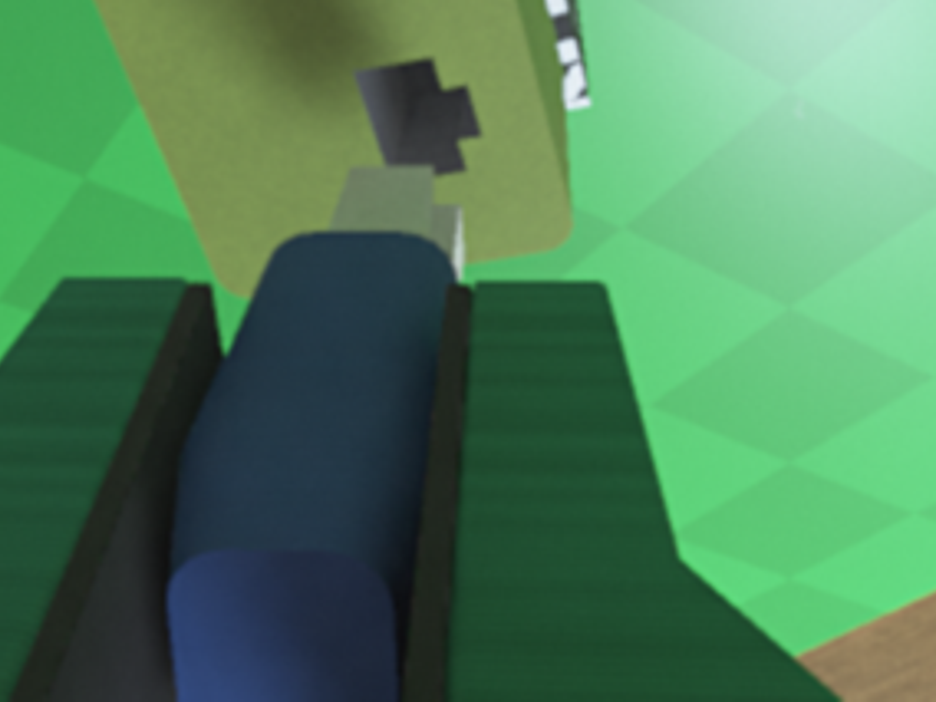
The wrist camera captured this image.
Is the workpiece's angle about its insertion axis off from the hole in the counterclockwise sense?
No.
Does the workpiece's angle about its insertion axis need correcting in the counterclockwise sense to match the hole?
Yes.
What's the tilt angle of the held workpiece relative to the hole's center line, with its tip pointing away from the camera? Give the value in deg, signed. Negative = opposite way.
10
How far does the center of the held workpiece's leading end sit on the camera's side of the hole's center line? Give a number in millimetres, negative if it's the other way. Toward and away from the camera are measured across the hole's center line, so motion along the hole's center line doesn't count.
-4.8
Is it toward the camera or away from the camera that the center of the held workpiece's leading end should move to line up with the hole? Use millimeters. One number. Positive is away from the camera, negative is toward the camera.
-4.8
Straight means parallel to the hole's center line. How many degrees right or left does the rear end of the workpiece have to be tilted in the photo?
2° right.
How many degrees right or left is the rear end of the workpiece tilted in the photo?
2° left.
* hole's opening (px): (411, 122)
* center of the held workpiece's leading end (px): (394, 230)
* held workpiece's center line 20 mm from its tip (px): (353, 401)
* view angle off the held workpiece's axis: 31°
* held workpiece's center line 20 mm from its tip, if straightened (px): (355, 445)
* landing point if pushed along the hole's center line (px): (406, 166)
